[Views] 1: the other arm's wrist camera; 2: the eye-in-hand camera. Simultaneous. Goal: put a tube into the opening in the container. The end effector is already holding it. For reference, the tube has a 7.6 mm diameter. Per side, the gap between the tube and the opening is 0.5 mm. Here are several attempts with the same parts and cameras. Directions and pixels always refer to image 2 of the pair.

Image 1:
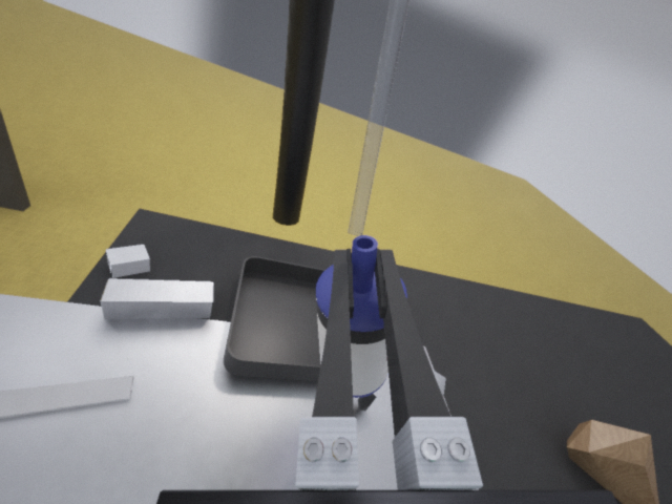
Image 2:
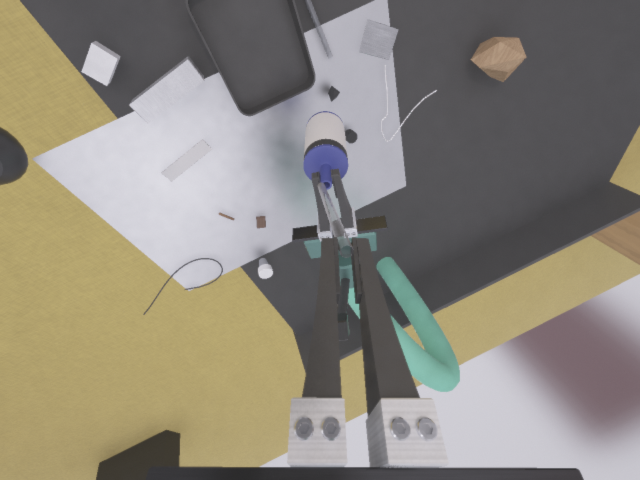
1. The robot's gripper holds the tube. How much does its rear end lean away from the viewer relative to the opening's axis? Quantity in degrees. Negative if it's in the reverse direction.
-25.1
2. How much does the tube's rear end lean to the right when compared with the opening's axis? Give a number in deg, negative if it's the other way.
+5.2
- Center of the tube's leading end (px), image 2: (321, 186)
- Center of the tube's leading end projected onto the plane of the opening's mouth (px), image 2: (321, 183)
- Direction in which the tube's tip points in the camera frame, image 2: [-0.08, -0.39, 0.92]

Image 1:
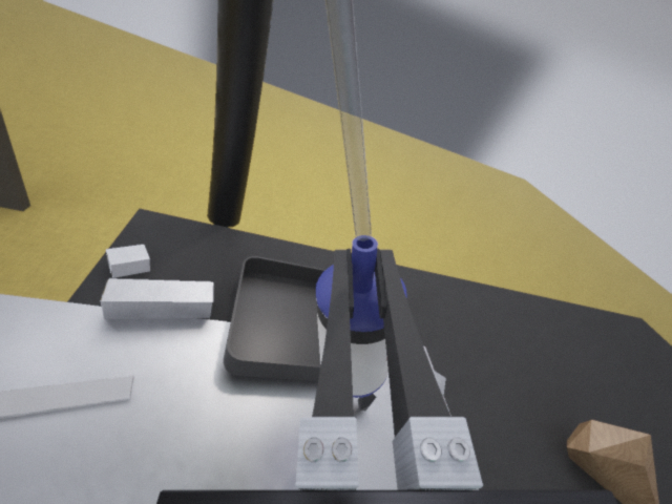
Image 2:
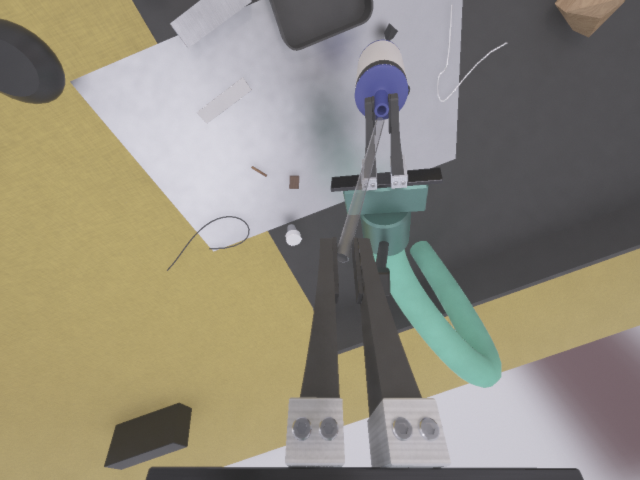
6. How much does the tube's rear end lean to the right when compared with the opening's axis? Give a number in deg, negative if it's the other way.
-8.2
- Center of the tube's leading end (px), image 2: (380, 121)
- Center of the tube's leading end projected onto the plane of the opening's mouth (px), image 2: (380, 116)
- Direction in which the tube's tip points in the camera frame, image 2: [0.27, -0.73, 0.63]

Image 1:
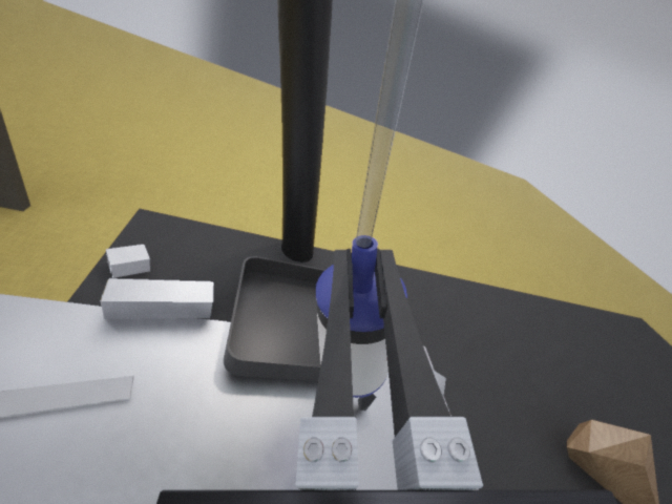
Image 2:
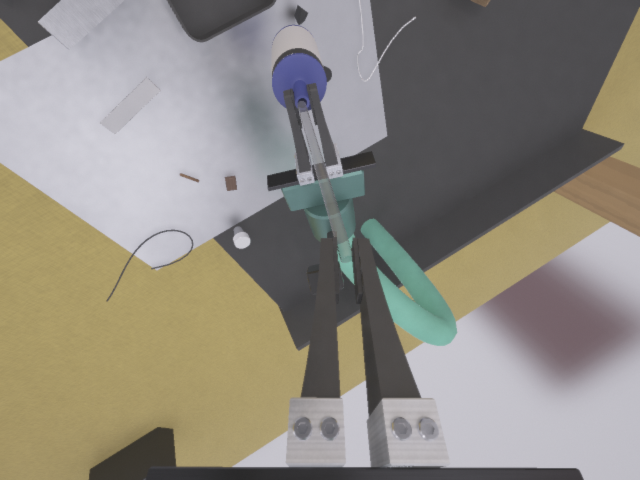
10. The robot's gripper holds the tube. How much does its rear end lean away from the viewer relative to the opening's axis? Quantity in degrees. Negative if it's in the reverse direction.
+3.3
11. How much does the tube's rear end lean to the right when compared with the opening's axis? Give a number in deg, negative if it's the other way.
+4.5
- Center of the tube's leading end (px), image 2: (301, 105)
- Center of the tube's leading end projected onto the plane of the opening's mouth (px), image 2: (301, 104)
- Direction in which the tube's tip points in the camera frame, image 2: [-0.19, -0.80, 0.57]

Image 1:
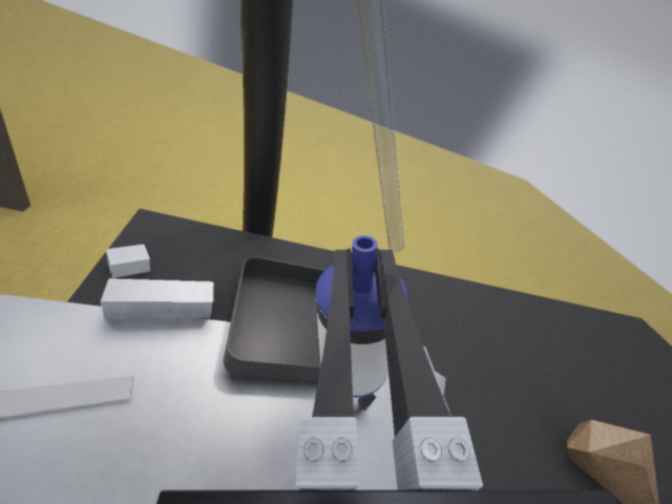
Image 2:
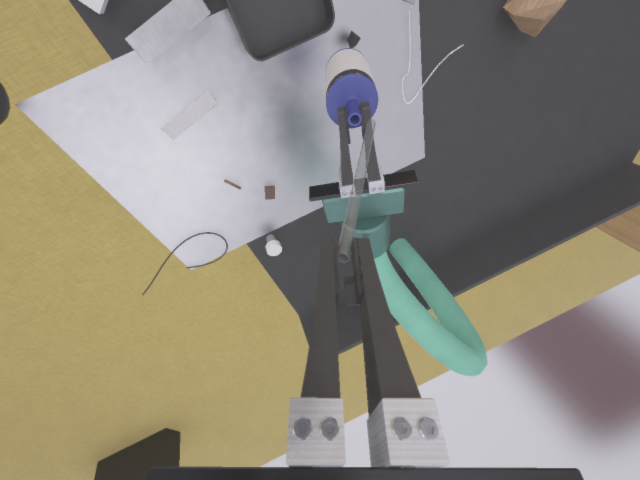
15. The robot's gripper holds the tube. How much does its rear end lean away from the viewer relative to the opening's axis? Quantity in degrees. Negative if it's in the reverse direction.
-4.0
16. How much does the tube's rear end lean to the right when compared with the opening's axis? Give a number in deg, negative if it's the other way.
-11.9
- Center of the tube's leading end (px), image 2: (371, 122)
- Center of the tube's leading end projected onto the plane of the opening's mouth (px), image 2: (371, 121)
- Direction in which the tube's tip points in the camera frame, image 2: [0.22, -0.73, 0.65]
